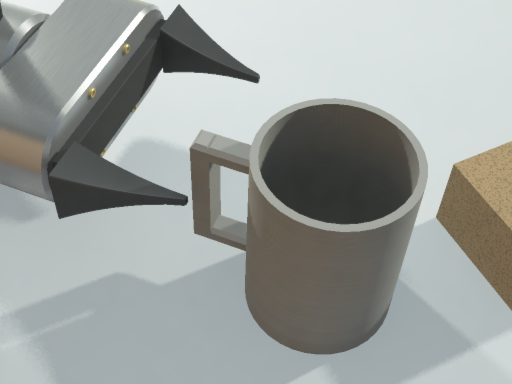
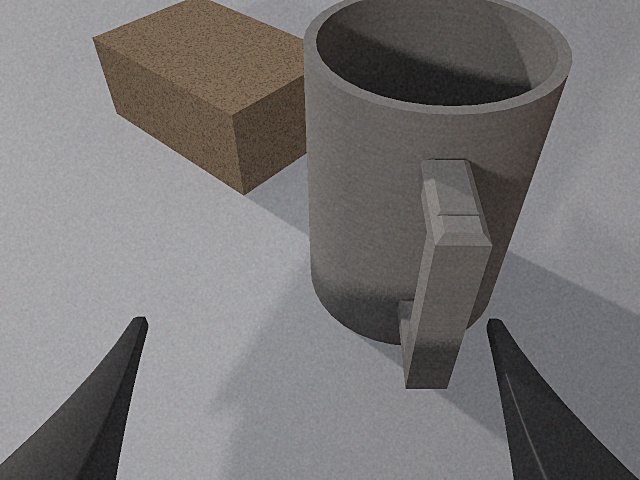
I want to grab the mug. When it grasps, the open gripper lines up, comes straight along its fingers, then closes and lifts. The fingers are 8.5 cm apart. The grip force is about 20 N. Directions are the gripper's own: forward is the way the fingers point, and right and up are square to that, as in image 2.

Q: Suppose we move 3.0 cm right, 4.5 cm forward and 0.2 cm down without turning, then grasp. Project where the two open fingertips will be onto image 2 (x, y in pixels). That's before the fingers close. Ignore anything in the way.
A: (277, 203) and (554, 204)

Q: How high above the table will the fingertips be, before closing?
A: 5.1 cm

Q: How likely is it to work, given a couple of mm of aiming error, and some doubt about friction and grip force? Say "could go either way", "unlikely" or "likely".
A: likely
